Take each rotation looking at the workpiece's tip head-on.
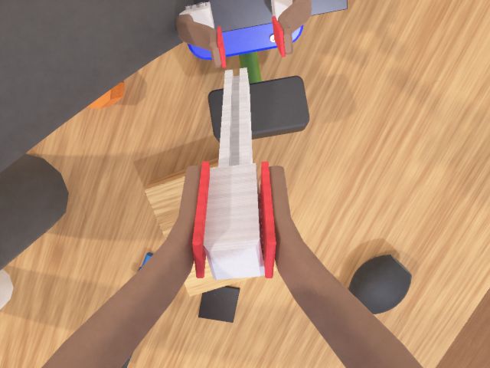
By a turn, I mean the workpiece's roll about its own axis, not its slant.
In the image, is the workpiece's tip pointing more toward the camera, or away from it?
Away
